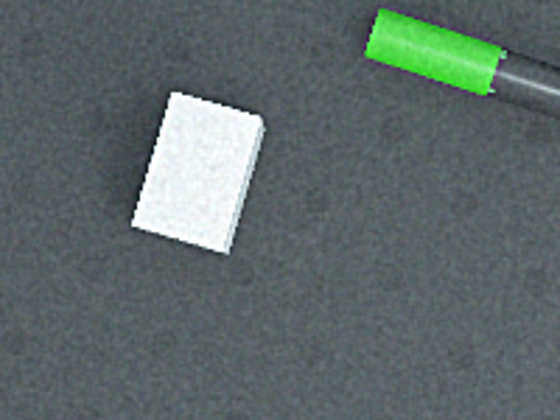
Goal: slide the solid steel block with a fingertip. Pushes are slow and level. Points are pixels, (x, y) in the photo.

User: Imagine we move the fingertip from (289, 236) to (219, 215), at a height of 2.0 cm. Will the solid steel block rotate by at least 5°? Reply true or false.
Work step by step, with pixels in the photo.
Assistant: In the photo, it goes mostly left.
The center of mass is at (201, 175).
The push's line passes below the center of mass.
Pushing left, below the center of mass, turns it clockwise.
Answer: true
